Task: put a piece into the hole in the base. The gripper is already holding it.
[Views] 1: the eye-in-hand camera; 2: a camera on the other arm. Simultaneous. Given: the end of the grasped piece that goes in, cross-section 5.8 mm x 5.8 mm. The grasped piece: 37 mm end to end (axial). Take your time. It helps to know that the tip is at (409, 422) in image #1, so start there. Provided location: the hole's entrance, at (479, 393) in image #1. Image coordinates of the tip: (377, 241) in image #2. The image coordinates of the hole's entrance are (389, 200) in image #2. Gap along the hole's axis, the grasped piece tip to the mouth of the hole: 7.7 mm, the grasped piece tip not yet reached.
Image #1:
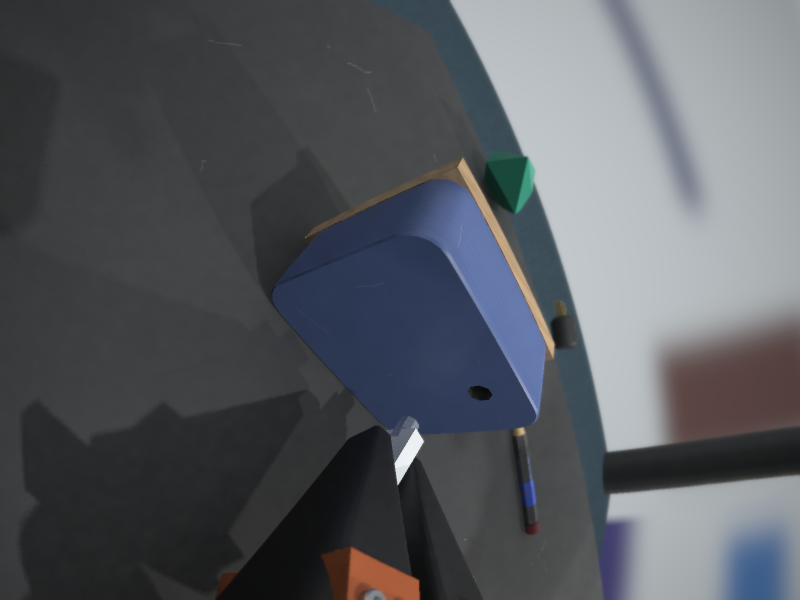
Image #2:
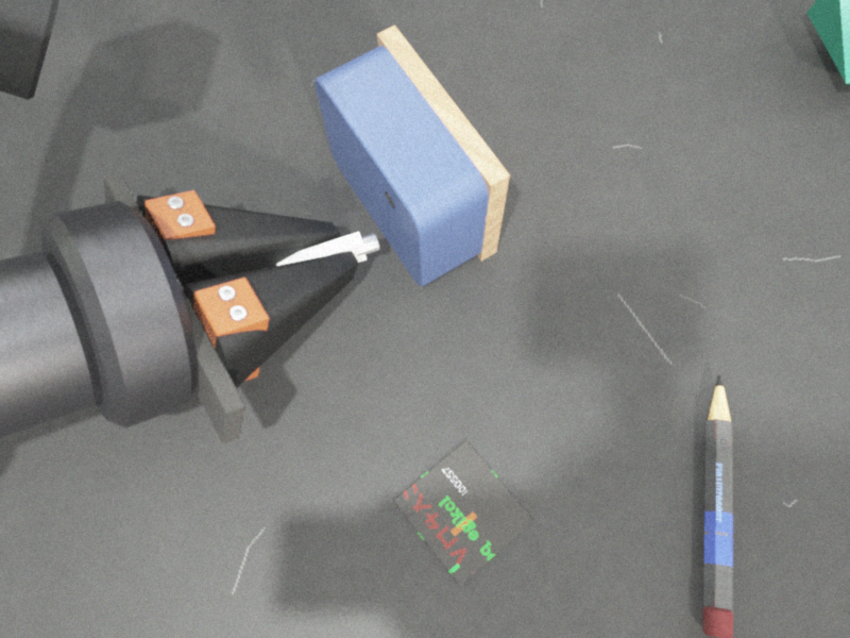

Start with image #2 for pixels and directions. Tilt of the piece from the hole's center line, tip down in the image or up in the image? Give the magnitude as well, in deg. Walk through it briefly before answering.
Tip at (377, 241)
10 mm back along its center line: (351, 249)
If it were straight, that would be at (353, 254)
The difference has a component of 5.6 px up in the image
At about 2.74 px/mm, that's 5.6 / 2.74 = 2.0 mm
Its tail end leans asin(2.0 / 10) = 12° that way, so its tip points down in the image
So: Down, 12°
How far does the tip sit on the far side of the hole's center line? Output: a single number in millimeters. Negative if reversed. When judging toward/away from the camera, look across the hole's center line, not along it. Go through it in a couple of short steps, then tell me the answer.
Image #2: tip at (377, 241), hole at (389, 200)
Image #1: tip at (409, 422), hole at (479, 393)
Let g be the gap along the axis, d the offset away from image #2's camera, and s the offset downward in image #2
s ≈ 10.6 mm
In image #2 it looks 11.4 mm out along the axis: 0.98 g + 0.21 d = 11.4
In image #1 it looks -18.0 mm across the axis (right is positive): -0.99 d + 0.1 s = -18.0
Solving: g = 7.5 mm, d = 19.3 mm
So: +19.3
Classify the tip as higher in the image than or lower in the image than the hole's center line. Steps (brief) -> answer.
Tip at (377, 241), hole at (389, 200)
Gap along the axis ≈ 7.7 mm
Pushed straight in, it lands at (394, 231)
Its miss has a component of 30.0 px down in the image
Scale that way ≈ 2.82 px/mm
Offset = 30.0 / 2.82 = 10.6 mm
So: Lower
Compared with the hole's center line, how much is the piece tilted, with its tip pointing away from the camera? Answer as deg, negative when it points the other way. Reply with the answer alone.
-6
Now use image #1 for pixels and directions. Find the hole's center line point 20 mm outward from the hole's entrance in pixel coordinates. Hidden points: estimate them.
(463, 456)
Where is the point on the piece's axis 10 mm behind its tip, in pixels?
(395, 446)
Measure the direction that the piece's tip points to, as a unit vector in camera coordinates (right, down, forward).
[0.42, -0.46, 0.78]
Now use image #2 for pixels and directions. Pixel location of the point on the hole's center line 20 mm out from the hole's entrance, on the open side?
(339, 227)
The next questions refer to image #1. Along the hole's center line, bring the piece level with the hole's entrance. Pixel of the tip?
(417, 402)
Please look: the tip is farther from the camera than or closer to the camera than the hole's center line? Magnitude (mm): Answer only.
Farther, 14.1 mm
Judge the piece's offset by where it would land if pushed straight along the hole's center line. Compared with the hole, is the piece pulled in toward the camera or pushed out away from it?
Pushed out
